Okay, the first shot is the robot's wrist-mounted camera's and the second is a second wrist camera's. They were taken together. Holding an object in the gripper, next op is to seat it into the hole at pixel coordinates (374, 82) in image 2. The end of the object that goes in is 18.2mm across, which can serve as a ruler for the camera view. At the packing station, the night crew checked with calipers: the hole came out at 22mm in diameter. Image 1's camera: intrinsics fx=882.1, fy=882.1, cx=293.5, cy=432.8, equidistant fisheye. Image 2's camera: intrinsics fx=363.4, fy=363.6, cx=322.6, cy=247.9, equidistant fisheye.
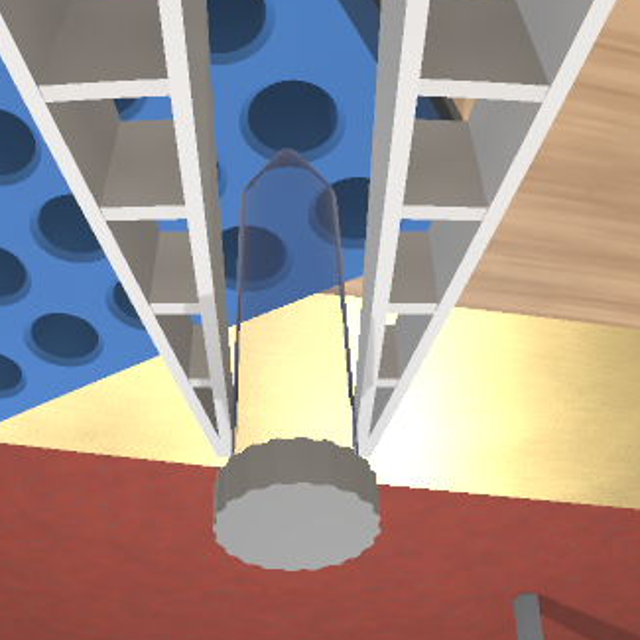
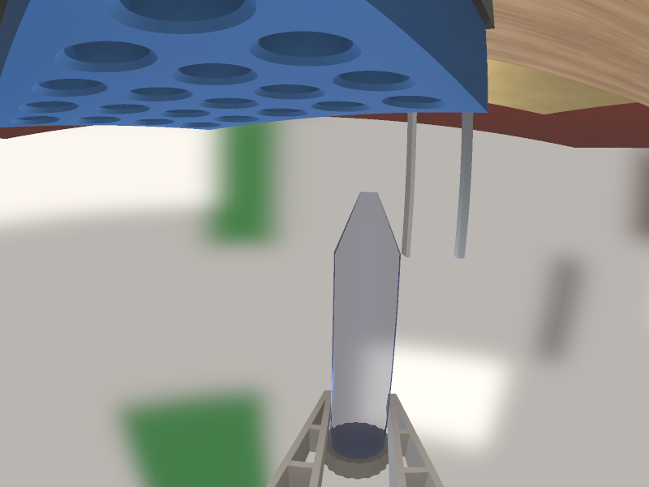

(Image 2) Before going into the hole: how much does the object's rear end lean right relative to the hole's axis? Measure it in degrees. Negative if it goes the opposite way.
1

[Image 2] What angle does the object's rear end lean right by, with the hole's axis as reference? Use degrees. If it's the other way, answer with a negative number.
1

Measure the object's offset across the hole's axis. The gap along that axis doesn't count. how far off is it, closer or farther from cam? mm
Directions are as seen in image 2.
closer, 14.8 mm

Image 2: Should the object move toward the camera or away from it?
away

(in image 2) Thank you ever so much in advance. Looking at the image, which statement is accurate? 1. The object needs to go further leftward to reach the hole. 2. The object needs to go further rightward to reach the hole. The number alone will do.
2

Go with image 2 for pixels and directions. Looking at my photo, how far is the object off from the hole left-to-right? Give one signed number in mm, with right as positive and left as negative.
-0.7 mm

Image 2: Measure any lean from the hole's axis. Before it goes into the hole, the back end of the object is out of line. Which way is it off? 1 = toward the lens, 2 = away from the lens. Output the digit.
1

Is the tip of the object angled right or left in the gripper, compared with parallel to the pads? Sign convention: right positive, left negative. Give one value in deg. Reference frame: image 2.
-1

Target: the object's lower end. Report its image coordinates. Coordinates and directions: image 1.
(287, 157)

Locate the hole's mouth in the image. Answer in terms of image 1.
(292, 122)

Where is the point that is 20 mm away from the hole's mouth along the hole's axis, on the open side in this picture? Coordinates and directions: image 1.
(292, 172)

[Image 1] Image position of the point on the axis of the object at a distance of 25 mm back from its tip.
(289, 235)

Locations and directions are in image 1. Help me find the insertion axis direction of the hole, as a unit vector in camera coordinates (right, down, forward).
[0.00, -0.82, 0.57]

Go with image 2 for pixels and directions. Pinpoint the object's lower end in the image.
(368, 192)

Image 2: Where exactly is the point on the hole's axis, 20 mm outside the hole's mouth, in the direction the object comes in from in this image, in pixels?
(372, 145)

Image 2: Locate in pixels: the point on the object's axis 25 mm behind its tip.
(366, 283)

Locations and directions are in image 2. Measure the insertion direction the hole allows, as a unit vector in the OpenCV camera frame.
[0.03, -0.98, -0.21]

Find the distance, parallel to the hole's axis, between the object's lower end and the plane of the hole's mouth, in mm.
33.6 mm

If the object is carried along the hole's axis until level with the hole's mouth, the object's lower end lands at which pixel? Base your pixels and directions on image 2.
(372, 68)

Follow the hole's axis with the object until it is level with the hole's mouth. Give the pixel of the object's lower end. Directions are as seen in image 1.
(288, 70)

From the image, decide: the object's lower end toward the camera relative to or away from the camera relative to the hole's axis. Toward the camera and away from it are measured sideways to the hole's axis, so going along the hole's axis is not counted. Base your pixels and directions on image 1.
Toward
